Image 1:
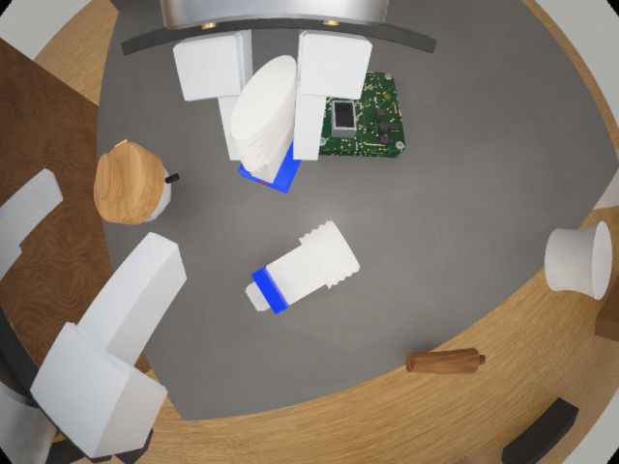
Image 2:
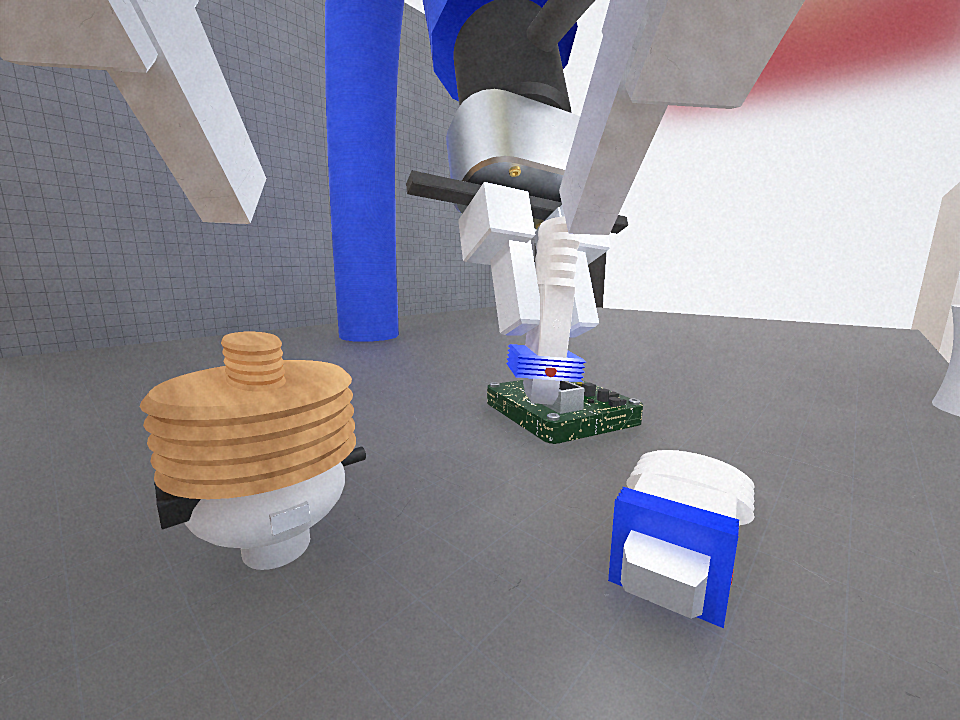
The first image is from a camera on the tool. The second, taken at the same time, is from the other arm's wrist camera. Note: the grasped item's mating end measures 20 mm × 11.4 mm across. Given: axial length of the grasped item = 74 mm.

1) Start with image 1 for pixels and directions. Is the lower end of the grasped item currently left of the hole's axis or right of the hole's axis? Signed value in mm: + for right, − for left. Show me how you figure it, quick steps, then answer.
Bottom at (275, 167), hole at (344, 114)
Gap along the axis ≈ 10.5 mm
Pushed straight in, it lands at (278, 173)
Its miss has a component of 67.0 px left
Scale that way ≈ 1.5 px/mm
Offset = 67.0 / 1.5 = 44.7 mm
=> -44.7
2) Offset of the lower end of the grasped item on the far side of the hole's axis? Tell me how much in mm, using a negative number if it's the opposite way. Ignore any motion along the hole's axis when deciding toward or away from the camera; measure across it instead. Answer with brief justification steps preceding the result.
Image 1: bottom at (275, 167), hole at (344, 114)
Image 2: bottom at (538, 398), hole at (559, 384)
Let g be the gap along the axis, d the offset away from image 1's camera, and s the offset to the right in image 1
s ≈ -44.7 mm
In image 1 it looks -39.6 mm out along the axis: 0.55 g + 0.81 d + 0.2 s = -39.6
In image 2 it looks -7.1 mm out along the axis: 0.96 g + 0.22 d + 0.16 s = -7.1
Solving: g = 10.3 mm, d = -44.9 mm
=> -44.9
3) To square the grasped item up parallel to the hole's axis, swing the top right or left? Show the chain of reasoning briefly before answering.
Bottom at (275, 167)
50 mm back along its center line: (269, 127)
If it were straight, that would be at (257, 128)
The difference has a component of 12.3 px right
At about 2.41 px/mm, that's 12.3 / 2.41 = 5.1 mm
Its top leans asin(5.1 / 50) = 6° that way, so its bottom points left
=> left
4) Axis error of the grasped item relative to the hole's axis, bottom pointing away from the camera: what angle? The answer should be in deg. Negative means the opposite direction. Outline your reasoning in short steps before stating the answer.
Bottom at (275, 167)
50 mm back along its center line: (269, 127)
If it were straight, that would be at (257, 128)
The difference has a component of 0.7 px away from the camera
At about 2.11 px/mm, that's 0.7 / 2.11 = 0.3 mm
Its top leans asin(0.3 / 50) = 0° that way
=> 0
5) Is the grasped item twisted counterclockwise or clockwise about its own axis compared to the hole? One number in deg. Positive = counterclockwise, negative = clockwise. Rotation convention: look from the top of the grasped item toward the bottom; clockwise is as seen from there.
-22
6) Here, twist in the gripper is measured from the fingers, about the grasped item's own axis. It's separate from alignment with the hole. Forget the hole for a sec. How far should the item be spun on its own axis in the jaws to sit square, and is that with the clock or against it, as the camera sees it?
22 degrees against the clock
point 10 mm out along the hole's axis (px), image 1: (346, 106)
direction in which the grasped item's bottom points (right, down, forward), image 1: [-0.09, 0.07, 0.99]
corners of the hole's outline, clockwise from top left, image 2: (541, 380), (557, 378), (579, 387), (561, 390)
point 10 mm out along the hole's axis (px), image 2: (560, 367)
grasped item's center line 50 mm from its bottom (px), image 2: (552, 284)
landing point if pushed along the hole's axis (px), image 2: (537, 421)
